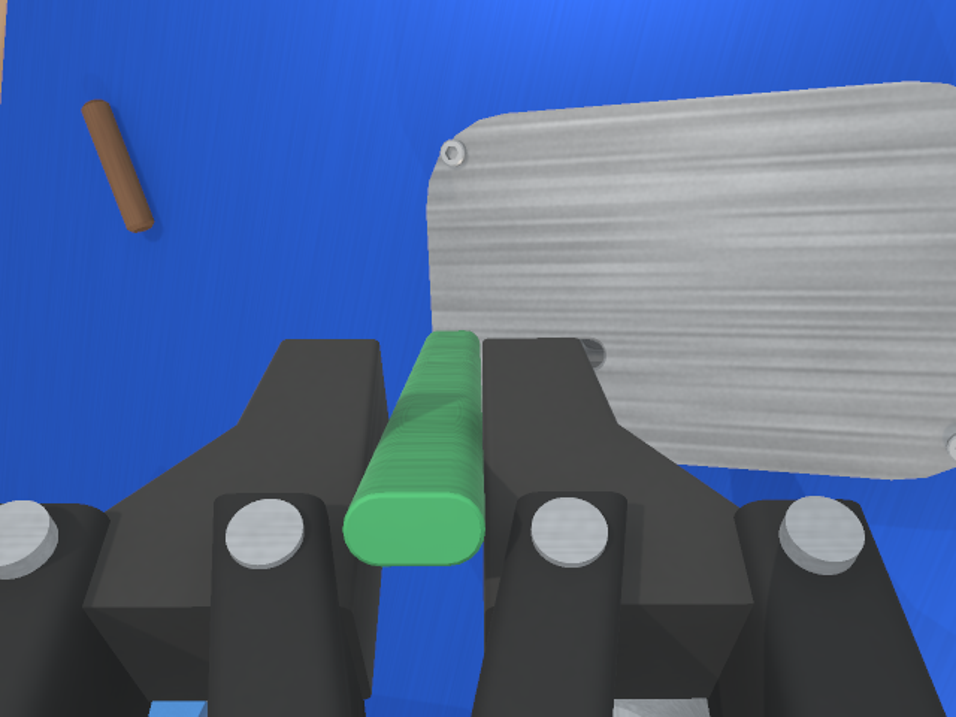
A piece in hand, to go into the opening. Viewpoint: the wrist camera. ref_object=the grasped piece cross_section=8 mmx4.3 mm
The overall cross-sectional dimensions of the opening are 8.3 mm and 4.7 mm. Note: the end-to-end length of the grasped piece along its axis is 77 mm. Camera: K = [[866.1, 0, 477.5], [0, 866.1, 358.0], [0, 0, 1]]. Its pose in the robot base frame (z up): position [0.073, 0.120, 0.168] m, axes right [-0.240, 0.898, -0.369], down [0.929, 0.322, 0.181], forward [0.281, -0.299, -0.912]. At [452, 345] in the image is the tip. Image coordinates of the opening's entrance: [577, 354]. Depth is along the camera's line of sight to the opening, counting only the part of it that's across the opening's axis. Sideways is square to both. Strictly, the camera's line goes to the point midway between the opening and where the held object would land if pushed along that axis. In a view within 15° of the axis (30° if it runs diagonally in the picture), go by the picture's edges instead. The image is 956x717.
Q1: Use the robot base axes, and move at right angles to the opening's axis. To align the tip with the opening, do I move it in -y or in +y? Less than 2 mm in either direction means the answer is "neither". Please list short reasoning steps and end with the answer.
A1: Move down in the image ≈ 10.0 mm, along [0.71, 0.71, 0.00]
Move away from the camera ≈ -10.2 mm, along [0.71, -0.71, 0.00]
y: 10.0 × 0.71 + -10.2 × -0.71 = 14.3 mm
Answer: +y

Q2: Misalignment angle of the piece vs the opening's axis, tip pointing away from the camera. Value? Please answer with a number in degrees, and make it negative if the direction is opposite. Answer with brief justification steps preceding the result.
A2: Tip at [452, 345]
50 mm back along its center line: [436, 422]
If it were straight, that would be at [236, 436]
The difference has a component of 160.6 px toward the camera
At about 9.37 px/mm, that's 160.6 / 9.37 = 17.1 mm
Its back end leans asin(17.1 / 50) = 20° that way, so its tip points away from the camera
Answer: 20

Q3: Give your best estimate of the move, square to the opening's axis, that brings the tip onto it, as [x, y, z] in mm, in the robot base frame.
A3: [-0.1, 14.3, 0.0]

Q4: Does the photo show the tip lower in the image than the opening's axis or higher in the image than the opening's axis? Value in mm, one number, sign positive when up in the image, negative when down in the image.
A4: 10.0

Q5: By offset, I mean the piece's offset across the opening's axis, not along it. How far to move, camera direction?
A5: 10.2 mm toward the camera.

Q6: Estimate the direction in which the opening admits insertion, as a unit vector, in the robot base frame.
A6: [0.00, 0.00, -1.00]

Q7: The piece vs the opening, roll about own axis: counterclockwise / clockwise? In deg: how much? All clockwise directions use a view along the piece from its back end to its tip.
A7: clockwise, 2°

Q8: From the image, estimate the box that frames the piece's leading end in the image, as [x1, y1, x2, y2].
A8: [425, 330, 479, 360]

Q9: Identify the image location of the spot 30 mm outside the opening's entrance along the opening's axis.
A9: [515, 396]

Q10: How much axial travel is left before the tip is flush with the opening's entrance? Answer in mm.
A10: 17.9 mm

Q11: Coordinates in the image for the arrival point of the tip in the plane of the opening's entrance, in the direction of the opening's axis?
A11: [495, 326]
